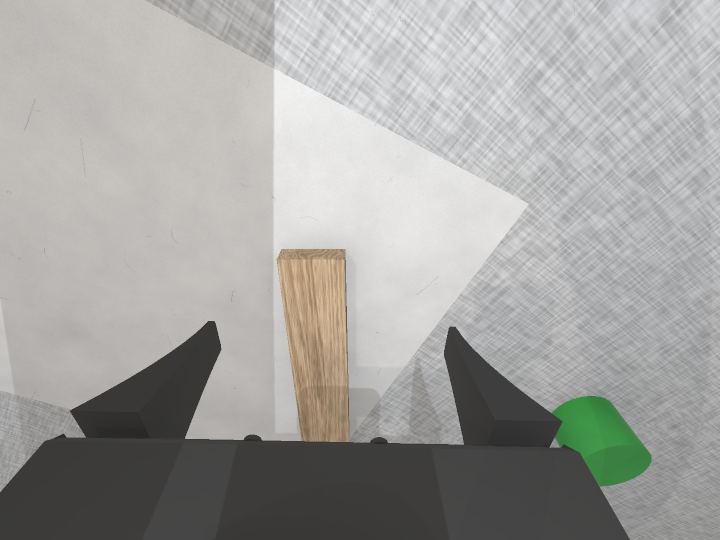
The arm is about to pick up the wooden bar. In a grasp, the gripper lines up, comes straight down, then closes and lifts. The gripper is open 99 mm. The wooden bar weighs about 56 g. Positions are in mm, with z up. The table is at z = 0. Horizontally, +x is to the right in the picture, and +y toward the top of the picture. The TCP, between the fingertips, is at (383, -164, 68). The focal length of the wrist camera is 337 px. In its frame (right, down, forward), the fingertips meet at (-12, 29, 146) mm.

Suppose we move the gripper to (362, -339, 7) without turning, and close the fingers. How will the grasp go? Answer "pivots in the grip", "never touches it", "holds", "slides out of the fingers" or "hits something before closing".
holds

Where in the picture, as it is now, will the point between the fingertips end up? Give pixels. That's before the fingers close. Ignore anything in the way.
(322, 447)
